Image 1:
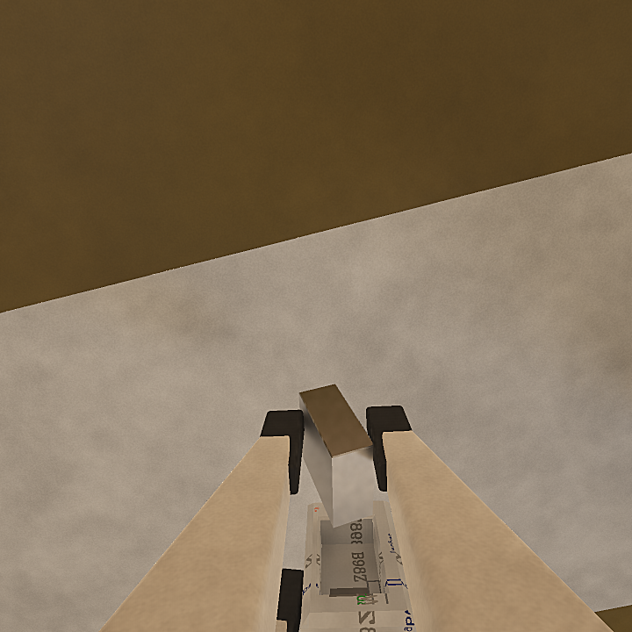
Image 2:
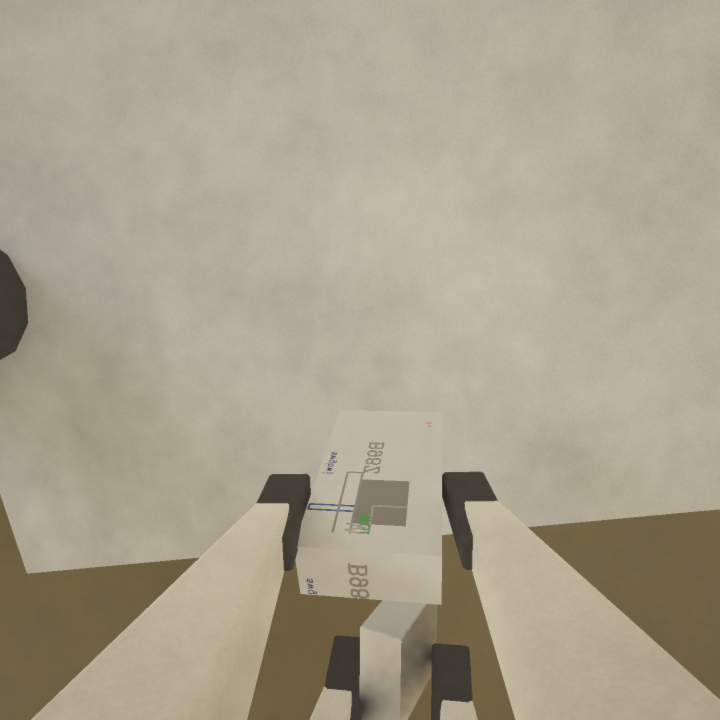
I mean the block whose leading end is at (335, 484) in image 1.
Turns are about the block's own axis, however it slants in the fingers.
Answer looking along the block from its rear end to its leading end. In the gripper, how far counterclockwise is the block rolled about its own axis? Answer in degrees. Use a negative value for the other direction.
19
